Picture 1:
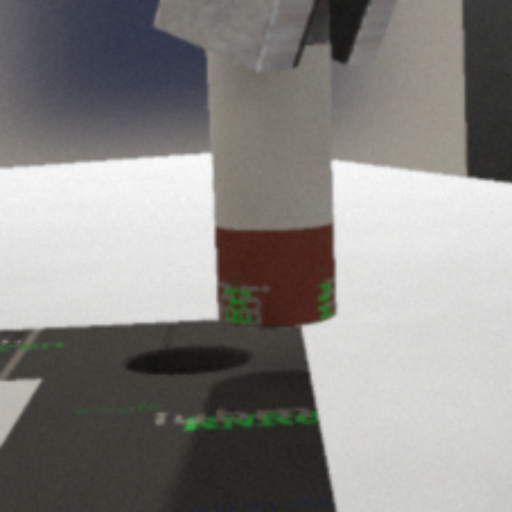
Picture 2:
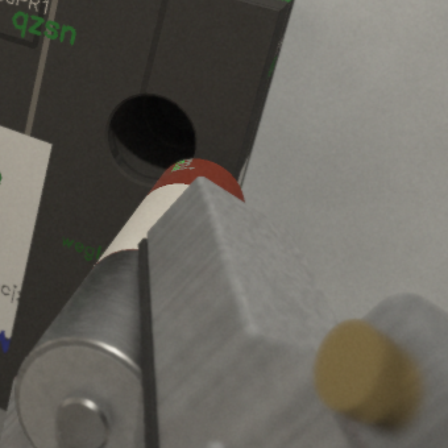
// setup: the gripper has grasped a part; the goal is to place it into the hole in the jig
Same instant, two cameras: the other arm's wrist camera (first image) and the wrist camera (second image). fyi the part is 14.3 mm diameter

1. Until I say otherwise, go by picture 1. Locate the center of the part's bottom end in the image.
(277, 317)
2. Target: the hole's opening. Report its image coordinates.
(188, 359)
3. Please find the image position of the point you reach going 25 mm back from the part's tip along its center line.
(270, 107)
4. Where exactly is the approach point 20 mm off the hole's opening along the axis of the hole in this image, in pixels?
(178, 198)
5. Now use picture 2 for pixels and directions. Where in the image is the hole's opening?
(150, 140)
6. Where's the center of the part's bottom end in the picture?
(199, 202)
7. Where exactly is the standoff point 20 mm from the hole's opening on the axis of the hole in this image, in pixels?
(110, 180)
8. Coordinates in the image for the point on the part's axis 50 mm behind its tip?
(86, 416)
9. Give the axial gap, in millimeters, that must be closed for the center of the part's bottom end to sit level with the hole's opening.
5.6 mm
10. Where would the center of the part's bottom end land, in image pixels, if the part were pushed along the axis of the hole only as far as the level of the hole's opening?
(206, 189)
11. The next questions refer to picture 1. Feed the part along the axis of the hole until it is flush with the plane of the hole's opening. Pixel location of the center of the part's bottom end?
(279, 363)
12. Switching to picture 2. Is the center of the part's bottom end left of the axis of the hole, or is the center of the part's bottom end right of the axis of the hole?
right
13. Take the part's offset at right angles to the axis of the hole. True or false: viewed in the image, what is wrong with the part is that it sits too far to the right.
True
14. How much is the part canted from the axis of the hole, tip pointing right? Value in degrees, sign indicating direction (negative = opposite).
-1
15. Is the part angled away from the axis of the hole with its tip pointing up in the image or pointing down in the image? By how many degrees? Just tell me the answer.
up, 1 degree
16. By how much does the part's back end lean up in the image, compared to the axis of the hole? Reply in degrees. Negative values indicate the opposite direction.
-1
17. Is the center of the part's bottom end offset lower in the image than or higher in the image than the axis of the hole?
lower
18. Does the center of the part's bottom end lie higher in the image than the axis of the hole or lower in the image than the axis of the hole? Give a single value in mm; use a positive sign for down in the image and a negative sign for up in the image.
+7.3
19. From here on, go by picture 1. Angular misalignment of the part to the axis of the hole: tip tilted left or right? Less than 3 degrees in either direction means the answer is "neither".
neither
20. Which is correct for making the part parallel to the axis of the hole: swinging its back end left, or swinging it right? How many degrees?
left, 1 degree
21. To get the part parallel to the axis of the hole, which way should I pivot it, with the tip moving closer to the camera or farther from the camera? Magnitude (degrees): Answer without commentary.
0 degrees
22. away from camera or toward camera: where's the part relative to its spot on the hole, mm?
toward camera, 5.1 mm
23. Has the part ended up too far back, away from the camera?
No
